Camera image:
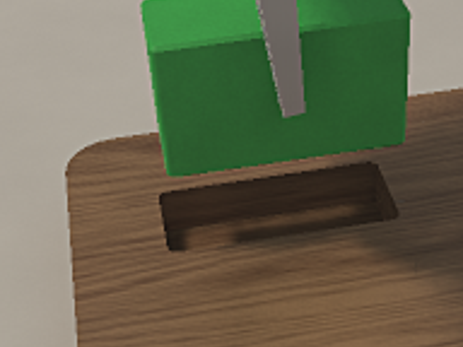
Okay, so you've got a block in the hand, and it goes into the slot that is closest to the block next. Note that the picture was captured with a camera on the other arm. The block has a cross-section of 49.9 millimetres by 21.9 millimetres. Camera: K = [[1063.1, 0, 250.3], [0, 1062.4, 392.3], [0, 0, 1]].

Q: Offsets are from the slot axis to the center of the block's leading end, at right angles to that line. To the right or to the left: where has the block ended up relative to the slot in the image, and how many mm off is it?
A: To the right, 1.4 mm

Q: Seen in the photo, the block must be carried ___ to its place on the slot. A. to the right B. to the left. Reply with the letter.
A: B

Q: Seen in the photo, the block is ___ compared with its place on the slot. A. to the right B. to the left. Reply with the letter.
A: A
